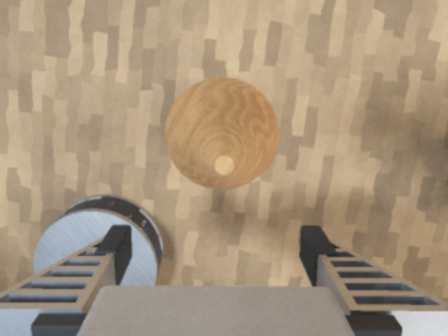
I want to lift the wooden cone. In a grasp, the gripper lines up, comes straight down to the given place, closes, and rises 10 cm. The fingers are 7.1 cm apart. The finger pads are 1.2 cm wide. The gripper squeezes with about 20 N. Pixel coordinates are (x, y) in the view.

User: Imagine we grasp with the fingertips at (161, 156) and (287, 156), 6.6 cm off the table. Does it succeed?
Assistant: Yes.
